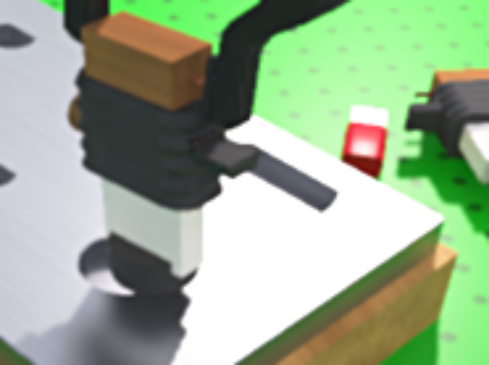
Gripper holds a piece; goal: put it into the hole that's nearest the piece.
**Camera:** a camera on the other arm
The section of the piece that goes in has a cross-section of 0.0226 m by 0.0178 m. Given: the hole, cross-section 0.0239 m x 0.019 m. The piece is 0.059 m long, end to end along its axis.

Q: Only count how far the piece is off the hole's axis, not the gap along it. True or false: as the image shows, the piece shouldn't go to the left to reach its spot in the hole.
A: False
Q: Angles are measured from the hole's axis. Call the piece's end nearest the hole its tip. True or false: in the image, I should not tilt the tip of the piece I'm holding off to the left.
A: False
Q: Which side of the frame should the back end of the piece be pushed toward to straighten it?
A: Right
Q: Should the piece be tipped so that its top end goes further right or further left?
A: right
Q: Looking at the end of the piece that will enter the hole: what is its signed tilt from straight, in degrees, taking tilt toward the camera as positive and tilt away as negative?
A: 4.2°
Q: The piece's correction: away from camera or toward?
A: Away from the camera.
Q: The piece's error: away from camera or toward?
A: Toward the camera.
